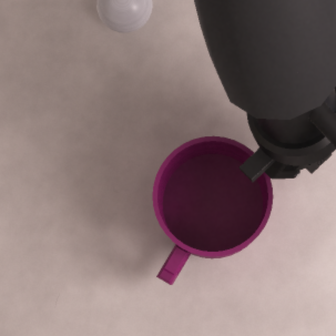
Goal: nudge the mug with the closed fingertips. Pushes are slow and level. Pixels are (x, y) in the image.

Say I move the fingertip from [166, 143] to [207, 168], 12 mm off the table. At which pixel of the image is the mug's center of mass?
[209, 207]

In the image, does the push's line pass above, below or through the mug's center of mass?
Above it

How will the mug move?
It slides, and turns clockwise by about 15° (seen from above).
